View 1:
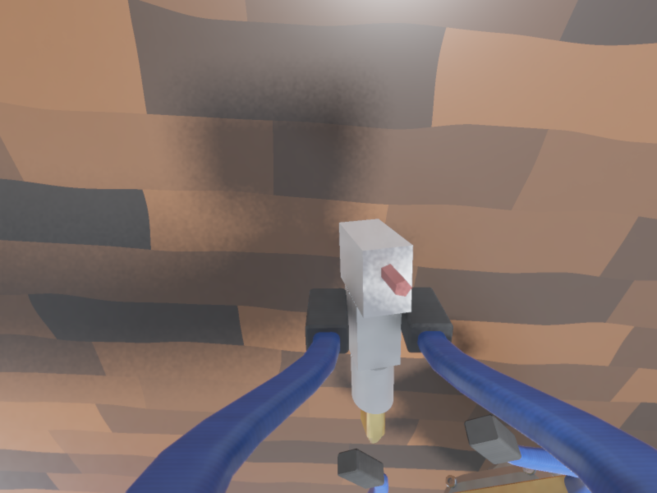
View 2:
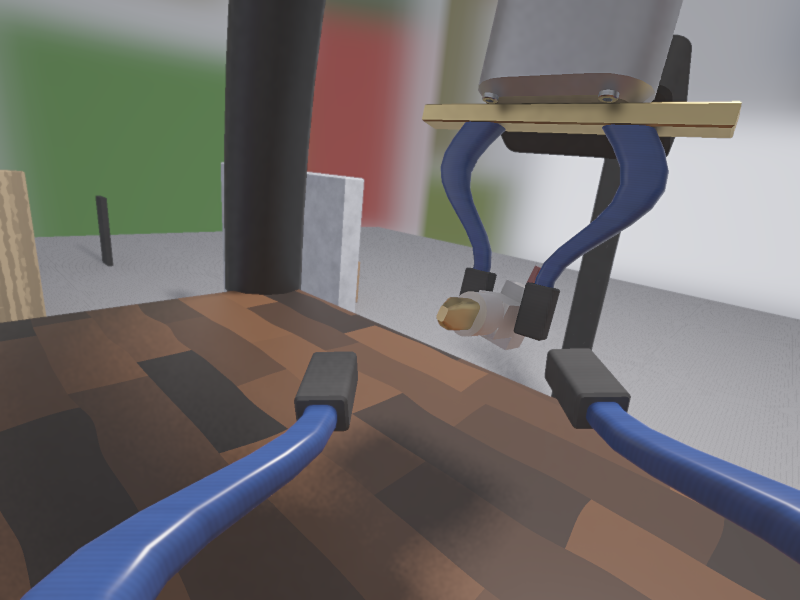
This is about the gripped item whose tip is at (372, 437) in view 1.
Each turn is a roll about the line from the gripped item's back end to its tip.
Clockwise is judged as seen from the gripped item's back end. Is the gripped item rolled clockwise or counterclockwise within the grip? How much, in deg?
11° counterclockwise

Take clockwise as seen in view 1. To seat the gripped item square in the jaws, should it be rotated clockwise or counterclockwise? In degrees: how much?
11° clockwise

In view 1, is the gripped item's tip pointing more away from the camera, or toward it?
away
